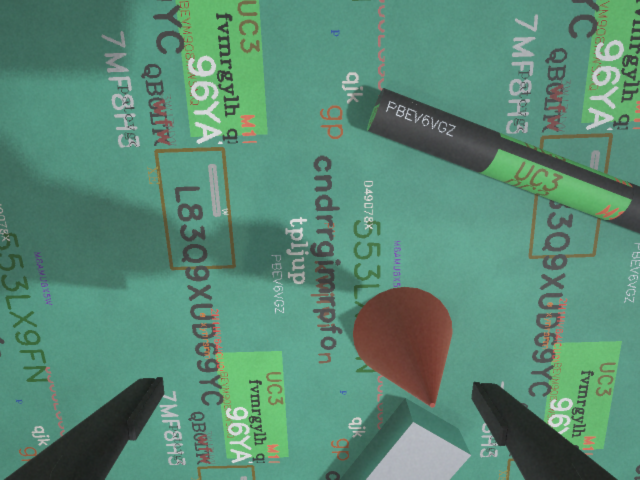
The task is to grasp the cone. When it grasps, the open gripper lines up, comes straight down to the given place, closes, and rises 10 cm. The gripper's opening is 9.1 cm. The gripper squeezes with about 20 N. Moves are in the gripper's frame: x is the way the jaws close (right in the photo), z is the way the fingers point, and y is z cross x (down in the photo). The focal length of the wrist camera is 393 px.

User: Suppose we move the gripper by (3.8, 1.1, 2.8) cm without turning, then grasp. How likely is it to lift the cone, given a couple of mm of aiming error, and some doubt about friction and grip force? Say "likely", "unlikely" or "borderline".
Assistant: likely

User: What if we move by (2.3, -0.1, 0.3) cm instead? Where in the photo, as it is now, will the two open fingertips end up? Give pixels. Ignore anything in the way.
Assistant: (242, 376) and (542, 380)

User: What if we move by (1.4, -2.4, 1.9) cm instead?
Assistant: (224, 287) and (502, 291)
